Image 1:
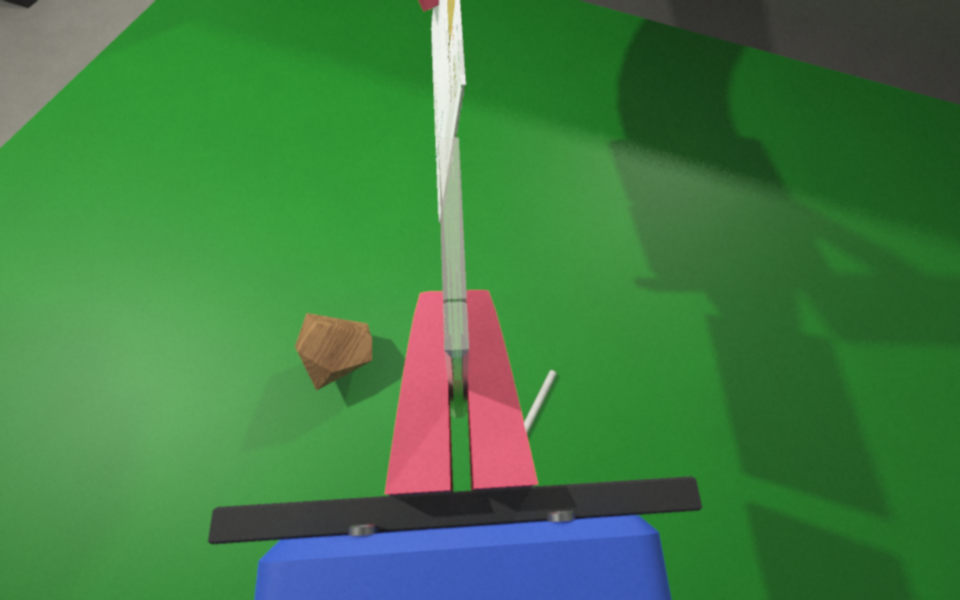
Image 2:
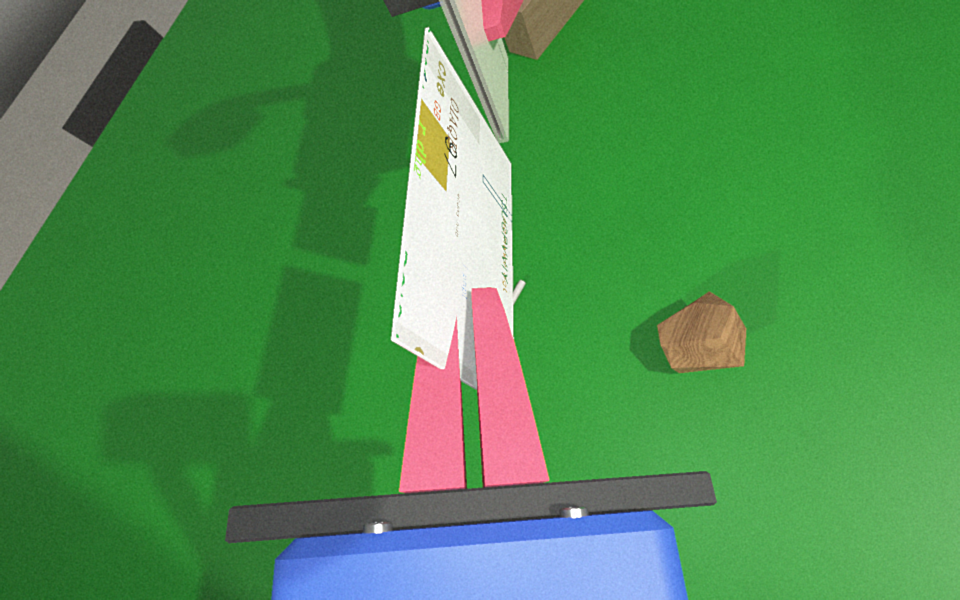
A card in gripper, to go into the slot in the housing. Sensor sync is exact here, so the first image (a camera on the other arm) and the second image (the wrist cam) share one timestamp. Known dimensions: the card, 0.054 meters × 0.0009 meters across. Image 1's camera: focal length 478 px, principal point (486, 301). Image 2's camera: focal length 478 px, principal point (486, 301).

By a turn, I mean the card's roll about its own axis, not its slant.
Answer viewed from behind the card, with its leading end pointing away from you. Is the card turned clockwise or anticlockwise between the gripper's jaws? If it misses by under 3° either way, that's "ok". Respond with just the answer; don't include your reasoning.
anticlockwise
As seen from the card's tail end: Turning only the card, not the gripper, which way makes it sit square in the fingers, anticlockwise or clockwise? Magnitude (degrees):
26° clockwise
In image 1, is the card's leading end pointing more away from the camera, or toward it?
toward
